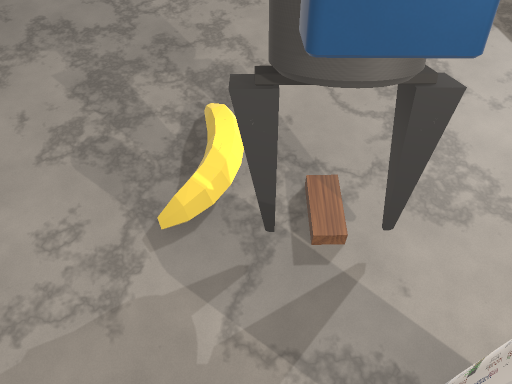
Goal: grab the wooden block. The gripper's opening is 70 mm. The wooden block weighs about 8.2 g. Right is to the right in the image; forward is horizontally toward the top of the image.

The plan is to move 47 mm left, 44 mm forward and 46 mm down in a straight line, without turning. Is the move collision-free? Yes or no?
No
